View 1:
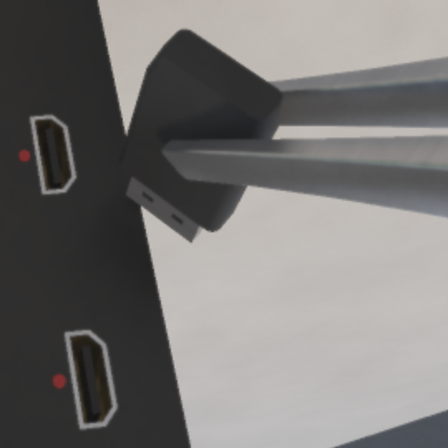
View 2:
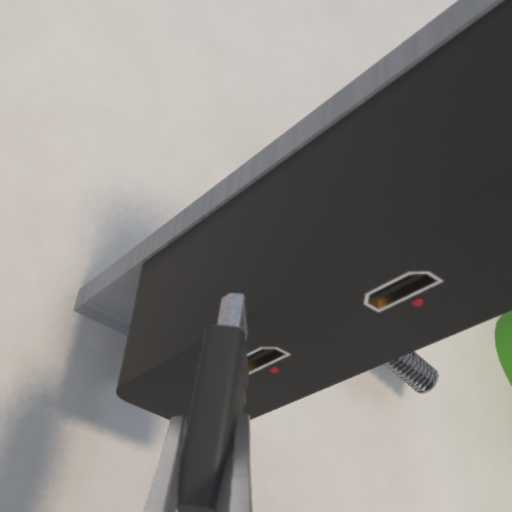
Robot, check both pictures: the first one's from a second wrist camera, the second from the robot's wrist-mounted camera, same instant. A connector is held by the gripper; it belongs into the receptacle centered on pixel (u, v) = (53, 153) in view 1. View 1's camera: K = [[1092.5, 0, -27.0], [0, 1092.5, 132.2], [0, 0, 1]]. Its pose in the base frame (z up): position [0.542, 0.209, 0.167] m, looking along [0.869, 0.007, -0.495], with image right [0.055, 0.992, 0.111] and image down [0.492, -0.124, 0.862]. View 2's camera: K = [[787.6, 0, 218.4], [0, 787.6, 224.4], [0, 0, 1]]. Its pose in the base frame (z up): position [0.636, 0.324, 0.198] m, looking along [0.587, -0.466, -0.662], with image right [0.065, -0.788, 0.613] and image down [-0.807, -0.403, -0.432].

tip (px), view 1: [165, 210]
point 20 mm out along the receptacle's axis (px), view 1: [61, 94]
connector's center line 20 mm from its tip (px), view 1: [189, 152]
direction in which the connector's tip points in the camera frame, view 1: [-0.03, 0.52, 0.85]
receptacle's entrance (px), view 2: [256, 360]
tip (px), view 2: [234, 311]
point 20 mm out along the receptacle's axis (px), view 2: [248, 446]
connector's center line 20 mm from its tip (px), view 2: [219, 403]
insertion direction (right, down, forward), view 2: [0.11, -0.78, 0.61]
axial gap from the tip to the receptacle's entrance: 1.4 mm
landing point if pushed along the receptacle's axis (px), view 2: [235, 305]
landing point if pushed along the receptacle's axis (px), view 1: [164, 214]
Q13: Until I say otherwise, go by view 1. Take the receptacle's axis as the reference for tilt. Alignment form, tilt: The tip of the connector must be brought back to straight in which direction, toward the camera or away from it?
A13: The tip must be brought back 2° away from the camera.
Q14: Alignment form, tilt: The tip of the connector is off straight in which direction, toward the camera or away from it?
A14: The tip is off straight by 2° toward the camera.
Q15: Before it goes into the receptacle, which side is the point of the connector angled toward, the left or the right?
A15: It's angled toward the left.
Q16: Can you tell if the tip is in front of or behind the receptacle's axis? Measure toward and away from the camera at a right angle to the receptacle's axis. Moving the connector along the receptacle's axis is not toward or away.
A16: in front
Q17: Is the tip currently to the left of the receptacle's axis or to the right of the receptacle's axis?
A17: right
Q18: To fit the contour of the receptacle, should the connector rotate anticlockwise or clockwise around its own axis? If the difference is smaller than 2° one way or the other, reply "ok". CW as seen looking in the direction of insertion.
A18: clockwise
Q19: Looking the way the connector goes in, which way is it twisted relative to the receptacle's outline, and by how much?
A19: Counterclockwise, 42°
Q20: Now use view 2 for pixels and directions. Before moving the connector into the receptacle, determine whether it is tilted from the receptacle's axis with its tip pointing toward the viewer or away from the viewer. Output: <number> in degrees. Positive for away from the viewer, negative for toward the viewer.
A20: 0
